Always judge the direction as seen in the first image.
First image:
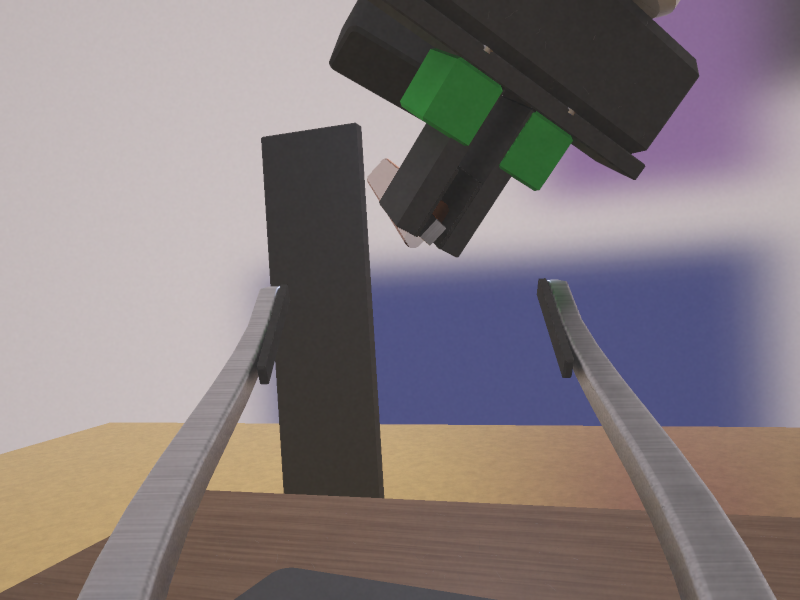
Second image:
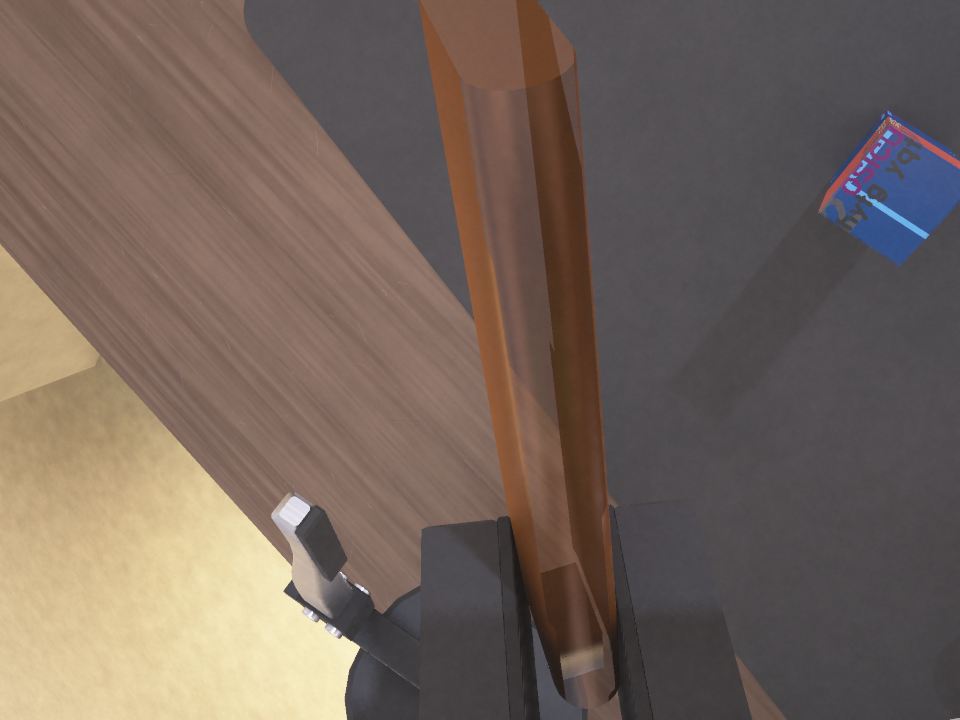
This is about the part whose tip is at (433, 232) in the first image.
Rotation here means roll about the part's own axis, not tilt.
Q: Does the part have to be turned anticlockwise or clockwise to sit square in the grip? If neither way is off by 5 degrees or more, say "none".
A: anticlockwise
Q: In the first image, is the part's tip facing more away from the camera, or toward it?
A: toward
